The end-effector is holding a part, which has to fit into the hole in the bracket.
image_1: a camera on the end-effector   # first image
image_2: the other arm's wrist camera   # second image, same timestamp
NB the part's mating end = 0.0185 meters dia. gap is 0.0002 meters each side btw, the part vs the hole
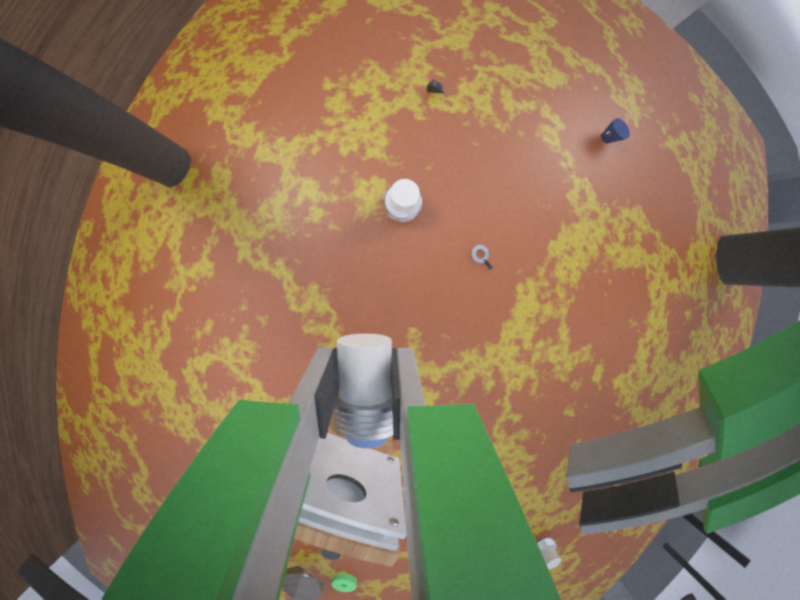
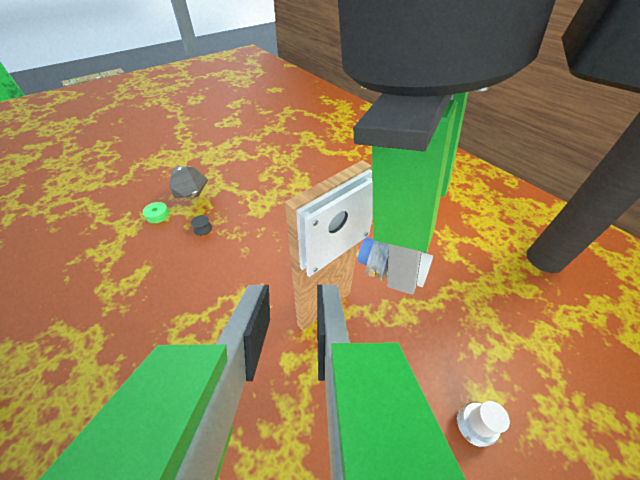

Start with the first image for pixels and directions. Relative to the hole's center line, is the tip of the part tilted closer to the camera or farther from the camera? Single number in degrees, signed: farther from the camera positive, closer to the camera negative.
8

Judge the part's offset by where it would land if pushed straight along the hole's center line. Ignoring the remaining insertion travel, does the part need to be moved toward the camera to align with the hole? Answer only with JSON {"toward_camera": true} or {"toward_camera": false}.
{"toward_camera": true}

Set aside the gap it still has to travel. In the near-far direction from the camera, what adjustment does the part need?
Move it nearer the camera.

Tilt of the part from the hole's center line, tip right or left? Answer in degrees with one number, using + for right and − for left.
22

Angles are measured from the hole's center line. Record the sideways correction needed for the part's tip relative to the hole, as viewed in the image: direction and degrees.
Left, 22°
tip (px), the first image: (366, 437)
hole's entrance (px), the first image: (346, 487)
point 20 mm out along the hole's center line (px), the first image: (362, 454)
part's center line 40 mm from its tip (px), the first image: (364, 350)
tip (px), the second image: (362, 249)
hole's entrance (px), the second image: (338, 222)
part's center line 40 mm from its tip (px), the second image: (421, 269)
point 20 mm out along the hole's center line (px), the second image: (358, 238)
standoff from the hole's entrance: 24.3 mm
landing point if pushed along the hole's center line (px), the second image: (337, 229)
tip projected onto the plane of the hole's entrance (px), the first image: (347, 477)
